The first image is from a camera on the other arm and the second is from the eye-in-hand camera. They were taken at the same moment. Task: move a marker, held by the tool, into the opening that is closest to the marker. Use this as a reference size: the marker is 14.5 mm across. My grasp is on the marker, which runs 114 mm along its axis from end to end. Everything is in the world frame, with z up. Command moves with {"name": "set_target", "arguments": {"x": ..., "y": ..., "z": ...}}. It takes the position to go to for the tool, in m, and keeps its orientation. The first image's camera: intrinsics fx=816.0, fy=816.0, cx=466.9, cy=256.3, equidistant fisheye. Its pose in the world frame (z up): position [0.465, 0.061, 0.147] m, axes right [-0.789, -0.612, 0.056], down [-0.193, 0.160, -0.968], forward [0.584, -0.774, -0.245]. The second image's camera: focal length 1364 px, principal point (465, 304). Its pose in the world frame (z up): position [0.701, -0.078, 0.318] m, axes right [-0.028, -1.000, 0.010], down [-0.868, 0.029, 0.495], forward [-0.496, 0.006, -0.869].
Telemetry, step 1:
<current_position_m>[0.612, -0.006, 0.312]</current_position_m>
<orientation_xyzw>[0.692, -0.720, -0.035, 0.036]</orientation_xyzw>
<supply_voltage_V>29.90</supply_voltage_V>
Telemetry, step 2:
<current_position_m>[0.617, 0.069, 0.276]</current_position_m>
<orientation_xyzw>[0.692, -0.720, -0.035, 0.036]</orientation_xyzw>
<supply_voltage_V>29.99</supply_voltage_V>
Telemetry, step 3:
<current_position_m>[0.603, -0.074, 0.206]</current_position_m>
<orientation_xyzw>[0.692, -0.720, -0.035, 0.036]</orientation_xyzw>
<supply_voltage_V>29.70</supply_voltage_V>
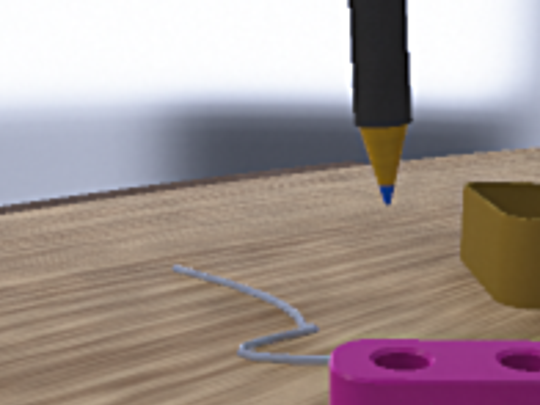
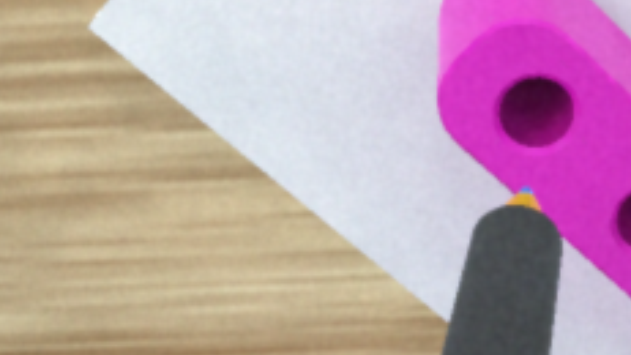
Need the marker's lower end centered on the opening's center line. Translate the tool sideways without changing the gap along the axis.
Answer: {"name": "set_target", "arguments": {"x": 0.600, "y": -0.078, "z": 0.206}}

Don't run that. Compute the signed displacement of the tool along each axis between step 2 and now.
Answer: [-0.014, -0.143, -0.070]

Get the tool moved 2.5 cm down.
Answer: {"name": "set_target", "arguments": {"x": 0.603, "y": -0.074, "z": 0.181}}
